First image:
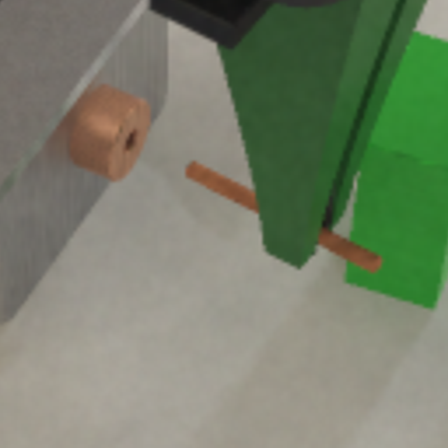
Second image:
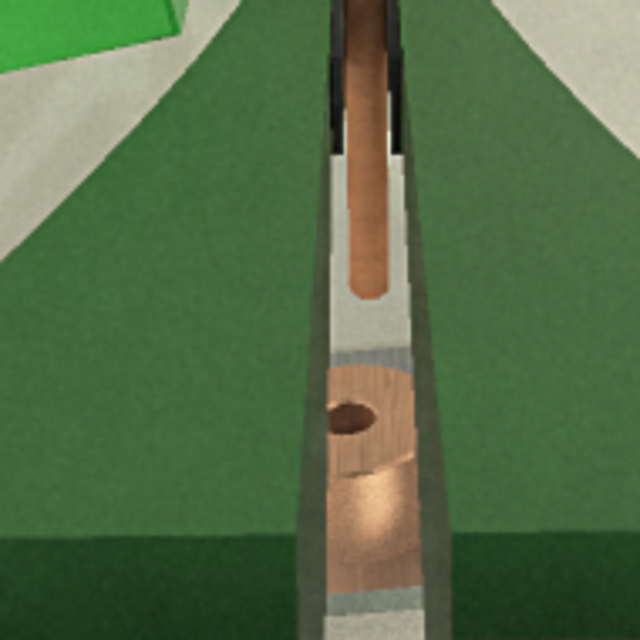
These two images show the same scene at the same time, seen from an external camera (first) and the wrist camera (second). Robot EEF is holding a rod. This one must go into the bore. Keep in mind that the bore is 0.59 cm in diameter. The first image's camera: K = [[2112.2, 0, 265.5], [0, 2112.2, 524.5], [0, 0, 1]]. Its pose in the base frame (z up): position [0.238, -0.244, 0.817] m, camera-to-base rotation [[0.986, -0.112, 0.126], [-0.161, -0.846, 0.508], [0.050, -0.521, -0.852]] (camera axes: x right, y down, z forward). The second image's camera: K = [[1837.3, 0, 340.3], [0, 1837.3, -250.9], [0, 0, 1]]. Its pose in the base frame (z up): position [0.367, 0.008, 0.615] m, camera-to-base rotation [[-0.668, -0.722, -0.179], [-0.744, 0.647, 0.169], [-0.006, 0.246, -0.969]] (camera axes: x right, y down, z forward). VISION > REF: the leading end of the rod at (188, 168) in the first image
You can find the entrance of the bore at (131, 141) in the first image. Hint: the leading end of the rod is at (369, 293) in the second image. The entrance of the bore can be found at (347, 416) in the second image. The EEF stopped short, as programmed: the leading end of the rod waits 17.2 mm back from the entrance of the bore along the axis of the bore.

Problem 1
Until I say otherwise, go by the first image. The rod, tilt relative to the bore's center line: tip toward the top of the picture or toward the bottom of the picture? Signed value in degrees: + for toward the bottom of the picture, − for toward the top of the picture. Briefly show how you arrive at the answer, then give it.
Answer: Tip at (188, 168)
50 mm back along its center line: (376, 264)
If it were straight, that would be at (385, 250)
The difference has a component of 16.2 px toward the bottom of the picture
At about 4.5 px/mm, that's 16.2 / 4.5 = 3.6 mm
Its tail end leans asin(3.6 / 50) = 4° that way, so its tip points toward the top of the picture
Answer: -4

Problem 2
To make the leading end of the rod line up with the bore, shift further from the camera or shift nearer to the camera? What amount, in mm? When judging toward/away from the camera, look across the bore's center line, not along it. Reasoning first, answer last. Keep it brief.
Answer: The first image: tip at (188, 168), bore at (131, 141)
The second image: tip at (369, 293), bore at (347, 416)
Let g be the gap along the axis, d the offset away from the first image's camera, and s the offset downward in the first image
s ≈ 0.5 mm
In the first image it looks 14.3 mm out along the axis: 0.95 g + 0.32 d = 14.3
In the second image it looks 3.8 mm across the axis (right is positive): -0.55 d + 0.83 s = 3.8
Solving: g = 17.1 mm, d = -6.2 mm
Answer: 6.2 mm further

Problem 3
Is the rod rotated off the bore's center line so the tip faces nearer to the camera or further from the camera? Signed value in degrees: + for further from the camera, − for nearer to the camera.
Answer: 3
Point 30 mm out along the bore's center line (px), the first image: (245, 189)
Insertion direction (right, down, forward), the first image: [-0.89, -0.40, 0.20]
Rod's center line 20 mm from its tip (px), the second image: (366, 114)
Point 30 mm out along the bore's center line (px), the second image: (317, 163)
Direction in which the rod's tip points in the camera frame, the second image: [0.02, 0.97, 0.24]
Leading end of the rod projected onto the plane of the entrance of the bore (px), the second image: (386, 438)
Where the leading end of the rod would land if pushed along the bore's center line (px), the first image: (122, 140)

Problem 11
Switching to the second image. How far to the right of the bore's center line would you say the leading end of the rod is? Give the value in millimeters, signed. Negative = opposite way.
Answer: 3.8

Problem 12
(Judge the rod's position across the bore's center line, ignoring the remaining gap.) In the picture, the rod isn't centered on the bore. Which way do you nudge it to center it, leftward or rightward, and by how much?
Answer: Leftward, 3.8 mm
